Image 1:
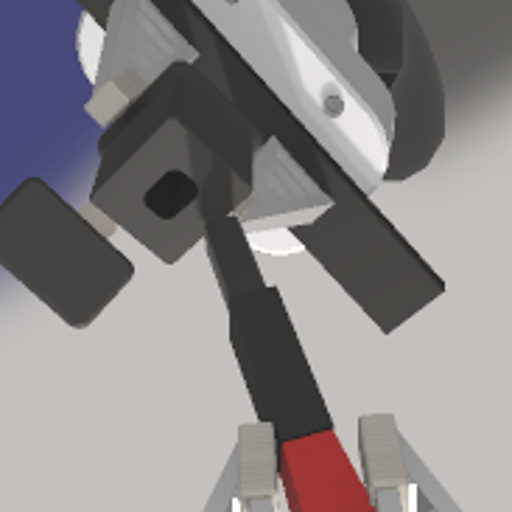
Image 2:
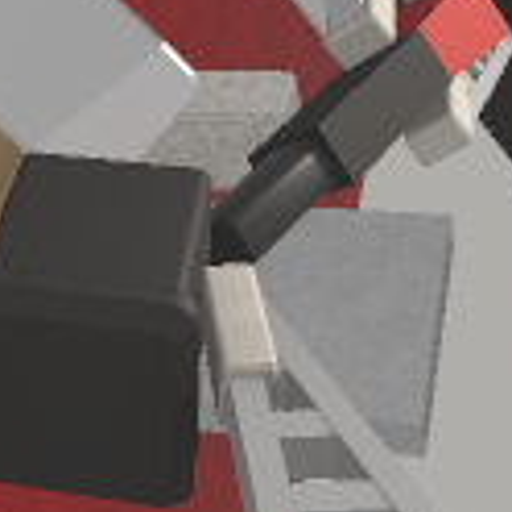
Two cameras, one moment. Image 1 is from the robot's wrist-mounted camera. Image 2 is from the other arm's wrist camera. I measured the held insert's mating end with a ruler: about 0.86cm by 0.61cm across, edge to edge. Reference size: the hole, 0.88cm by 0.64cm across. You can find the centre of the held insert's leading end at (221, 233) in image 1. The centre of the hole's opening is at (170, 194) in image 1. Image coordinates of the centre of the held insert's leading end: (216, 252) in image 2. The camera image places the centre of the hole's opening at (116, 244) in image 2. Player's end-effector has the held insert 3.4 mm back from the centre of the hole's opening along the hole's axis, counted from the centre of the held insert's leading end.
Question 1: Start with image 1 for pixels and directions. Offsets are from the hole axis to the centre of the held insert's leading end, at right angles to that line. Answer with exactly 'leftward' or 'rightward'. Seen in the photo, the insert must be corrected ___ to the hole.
leftward
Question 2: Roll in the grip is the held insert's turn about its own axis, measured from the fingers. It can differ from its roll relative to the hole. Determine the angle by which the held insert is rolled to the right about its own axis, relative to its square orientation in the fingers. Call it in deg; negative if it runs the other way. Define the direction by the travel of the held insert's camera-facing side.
4
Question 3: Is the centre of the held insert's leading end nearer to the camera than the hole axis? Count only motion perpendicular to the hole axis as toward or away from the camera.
no
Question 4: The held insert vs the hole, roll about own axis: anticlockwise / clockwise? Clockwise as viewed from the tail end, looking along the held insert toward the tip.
anticlockwise
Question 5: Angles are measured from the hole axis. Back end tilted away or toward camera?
away
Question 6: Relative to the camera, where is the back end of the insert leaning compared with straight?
Away from the camera
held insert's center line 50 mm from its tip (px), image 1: (322, 496)
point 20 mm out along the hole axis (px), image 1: (160, 256)
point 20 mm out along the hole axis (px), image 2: (147, 137)
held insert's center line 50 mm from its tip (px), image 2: (425, 47)
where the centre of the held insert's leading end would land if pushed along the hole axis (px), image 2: (212, 272)
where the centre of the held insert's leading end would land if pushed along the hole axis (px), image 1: (222, 223)
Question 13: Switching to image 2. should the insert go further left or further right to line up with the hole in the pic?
further left
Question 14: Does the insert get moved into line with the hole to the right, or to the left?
left
